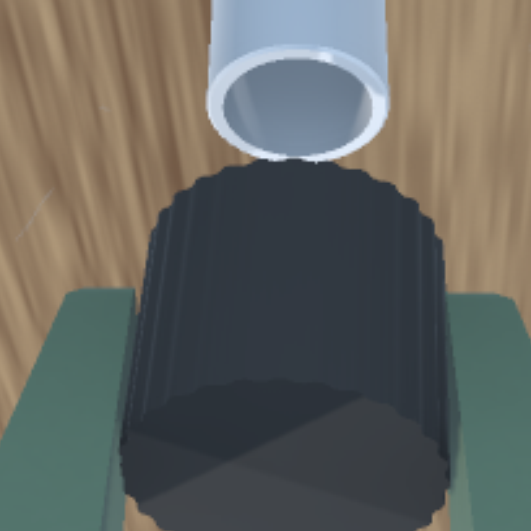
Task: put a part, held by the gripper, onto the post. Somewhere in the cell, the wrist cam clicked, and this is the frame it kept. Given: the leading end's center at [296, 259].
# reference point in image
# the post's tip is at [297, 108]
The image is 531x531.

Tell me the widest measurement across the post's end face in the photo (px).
182 px
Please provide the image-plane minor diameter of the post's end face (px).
118 px
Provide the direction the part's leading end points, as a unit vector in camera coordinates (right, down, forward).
[0.06, -0.67, 0.74]
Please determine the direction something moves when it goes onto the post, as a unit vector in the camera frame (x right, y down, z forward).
[0.02, -0.72, 0.69]
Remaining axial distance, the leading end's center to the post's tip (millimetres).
10.4 mm
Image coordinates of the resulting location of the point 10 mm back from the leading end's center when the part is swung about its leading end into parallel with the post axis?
[294, 417]
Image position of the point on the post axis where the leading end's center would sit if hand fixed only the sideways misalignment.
[296, 250]
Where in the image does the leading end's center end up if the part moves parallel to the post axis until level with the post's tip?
[297, 117]
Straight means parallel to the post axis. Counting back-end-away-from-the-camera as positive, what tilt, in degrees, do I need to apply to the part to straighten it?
4 degrees
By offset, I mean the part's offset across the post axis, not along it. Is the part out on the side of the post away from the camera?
Yes
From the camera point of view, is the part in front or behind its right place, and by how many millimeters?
Behind, 0.8 mm
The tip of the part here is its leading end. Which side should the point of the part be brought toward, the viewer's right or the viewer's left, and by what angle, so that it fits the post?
The viewer's left, 2°
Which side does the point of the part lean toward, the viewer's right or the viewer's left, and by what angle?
The viewer's right, 2°
